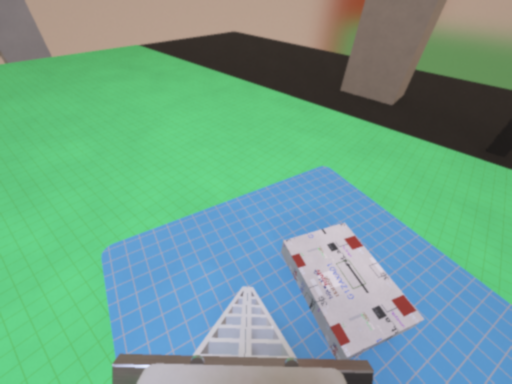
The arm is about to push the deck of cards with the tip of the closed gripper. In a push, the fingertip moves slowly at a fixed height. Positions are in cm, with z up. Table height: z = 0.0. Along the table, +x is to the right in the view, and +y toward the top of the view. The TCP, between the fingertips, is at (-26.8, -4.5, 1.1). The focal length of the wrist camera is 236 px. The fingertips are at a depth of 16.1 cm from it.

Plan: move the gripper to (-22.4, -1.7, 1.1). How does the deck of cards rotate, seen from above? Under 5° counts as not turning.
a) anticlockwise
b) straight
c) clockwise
c

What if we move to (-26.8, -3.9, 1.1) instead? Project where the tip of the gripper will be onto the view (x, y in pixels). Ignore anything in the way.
(247, 281)
